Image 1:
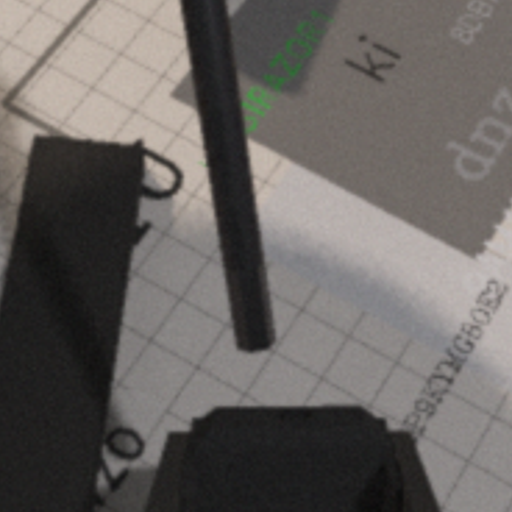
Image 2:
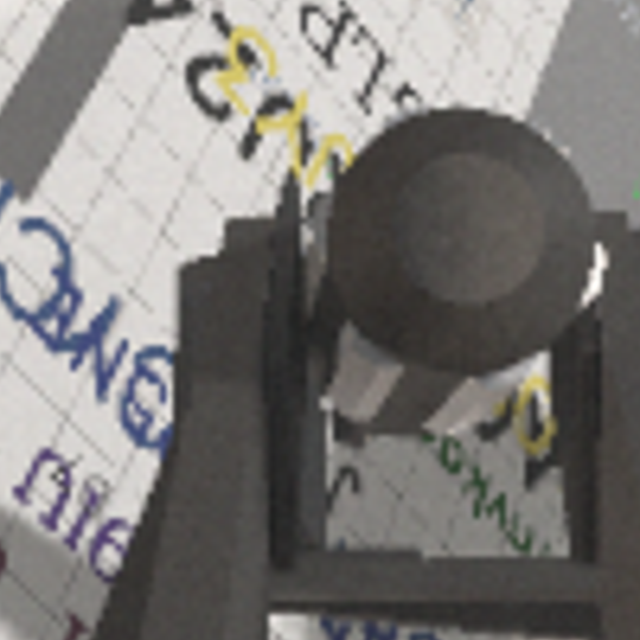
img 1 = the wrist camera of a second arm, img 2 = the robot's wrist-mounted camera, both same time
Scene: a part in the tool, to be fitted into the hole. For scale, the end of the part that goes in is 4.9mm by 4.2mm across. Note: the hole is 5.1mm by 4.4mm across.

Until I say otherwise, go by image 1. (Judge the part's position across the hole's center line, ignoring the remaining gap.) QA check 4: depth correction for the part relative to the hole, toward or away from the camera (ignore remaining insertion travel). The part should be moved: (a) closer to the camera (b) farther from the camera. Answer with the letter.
b

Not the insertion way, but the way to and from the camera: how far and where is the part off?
10.8 mm too close to the camera

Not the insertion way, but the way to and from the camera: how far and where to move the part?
10.8 mm farther from the camera

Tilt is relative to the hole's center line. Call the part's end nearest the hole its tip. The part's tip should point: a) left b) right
a

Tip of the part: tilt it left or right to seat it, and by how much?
Left by 7.7°

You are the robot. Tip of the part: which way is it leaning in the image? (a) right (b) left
a

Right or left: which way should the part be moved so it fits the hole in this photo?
right

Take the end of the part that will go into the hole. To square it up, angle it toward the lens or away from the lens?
Toward the lens
